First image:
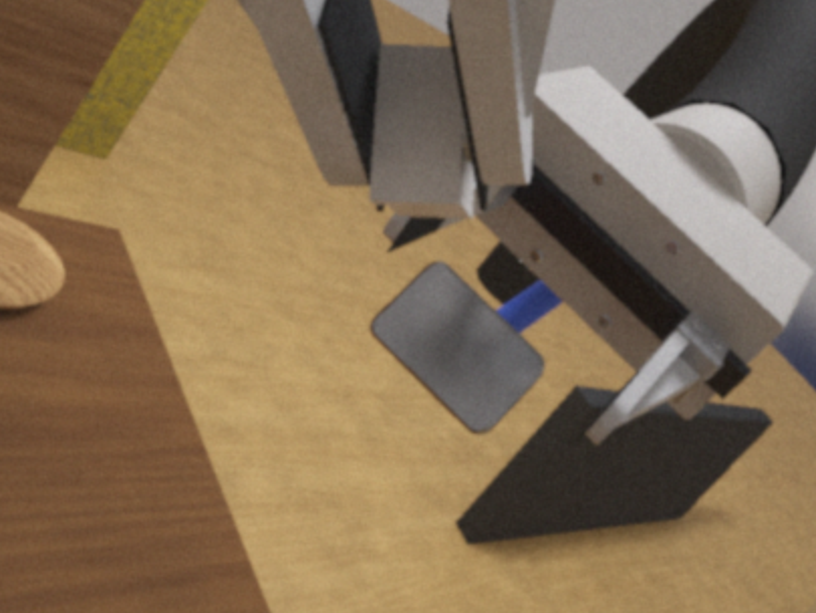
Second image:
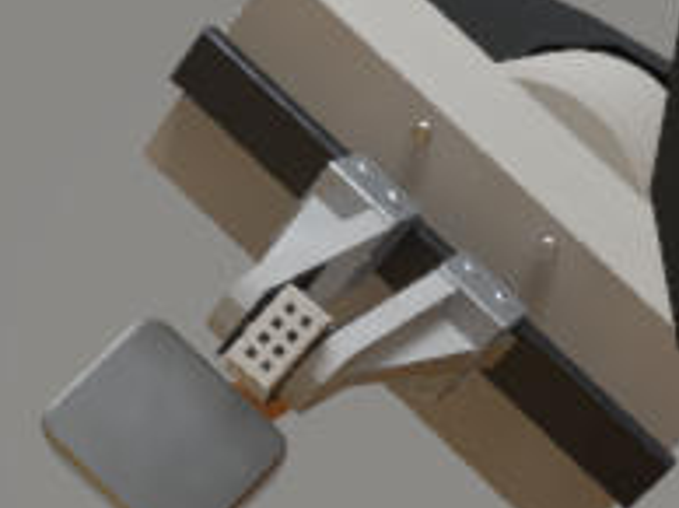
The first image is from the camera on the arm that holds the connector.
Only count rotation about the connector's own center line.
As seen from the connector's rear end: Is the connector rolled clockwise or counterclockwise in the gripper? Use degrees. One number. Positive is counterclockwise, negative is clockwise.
-3
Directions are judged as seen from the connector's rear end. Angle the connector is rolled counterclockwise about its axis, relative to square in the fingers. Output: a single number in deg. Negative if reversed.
-3
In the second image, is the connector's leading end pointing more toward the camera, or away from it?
Toward
